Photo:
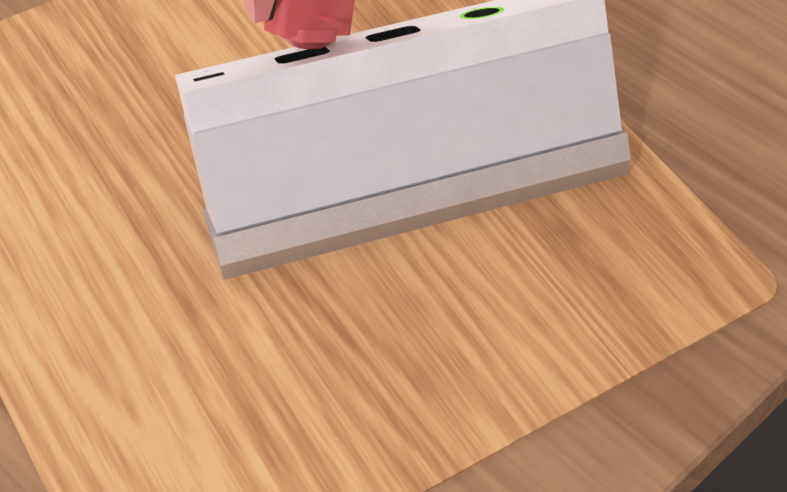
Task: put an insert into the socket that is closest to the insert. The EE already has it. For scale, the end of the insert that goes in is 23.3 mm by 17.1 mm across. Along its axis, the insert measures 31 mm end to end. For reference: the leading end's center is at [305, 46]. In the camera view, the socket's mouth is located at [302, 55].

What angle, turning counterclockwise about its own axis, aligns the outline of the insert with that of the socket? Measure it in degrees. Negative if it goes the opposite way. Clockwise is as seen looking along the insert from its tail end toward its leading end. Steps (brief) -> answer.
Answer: Across its leading end, its midline runs from [294, 46] to [317, 46]
Matched to the socket, that would run from [292, 45] to [319, 47]
So it's rolled about 25° counterclockwise
So: -25
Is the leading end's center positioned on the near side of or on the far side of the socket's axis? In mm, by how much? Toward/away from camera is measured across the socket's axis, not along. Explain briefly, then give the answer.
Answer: Leading end at [305, 46], socket at [302, 55]
Gap along the axis ≈ 3.3 mm
Pushed straight in, it lands at [307, 53]
Its miss has a component of 0.1 px to the far side
Scale that way ≈ 0.5 px/mm
Offset = 0.1 / 0.5 = 0.2 mm
So: 0.2 mm to the far side
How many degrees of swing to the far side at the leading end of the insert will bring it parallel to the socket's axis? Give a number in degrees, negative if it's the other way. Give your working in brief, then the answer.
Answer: Leading end at [305, 46]
10 mm back along its center line: [308, 23]
If it were straight, that would be at [301, 24]
The difference has a component of 0.0 px to the near side
At about 0.46 px/mm, that's 0.0 / 0.46 = 0.0 mm
Its tail end leans asin(0.0 / 10) = 0° that way
So: 0
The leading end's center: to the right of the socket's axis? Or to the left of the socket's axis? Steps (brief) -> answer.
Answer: Leading end at [305, 46], socket at [302, 55]
Gap along the axis ≈ 3.3 mm
Pushed straight in, it lands at [307, 53]
Its miss has a component of 5.5 px right
Scale that way ≈ 2.29 px/mm
Offset = 5.5 / 2.29 = 2.4 mm
So: right
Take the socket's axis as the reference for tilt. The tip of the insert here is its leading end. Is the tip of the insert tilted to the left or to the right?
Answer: The tip is tilted to the left.
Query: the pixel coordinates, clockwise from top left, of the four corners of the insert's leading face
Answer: [288, 44], [311, 43], [323, 48], [300, 49]
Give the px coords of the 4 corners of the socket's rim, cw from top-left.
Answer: [272, 57], [324, 45], [332, 52], [279, 64]
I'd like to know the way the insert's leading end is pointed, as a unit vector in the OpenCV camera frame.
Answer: [-0.14, 0.93, 0.33]
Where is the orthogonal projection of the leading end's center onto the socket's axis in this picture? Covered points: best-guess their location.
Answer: [300, 47]
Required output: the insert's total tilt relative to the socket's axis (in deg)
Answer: 18
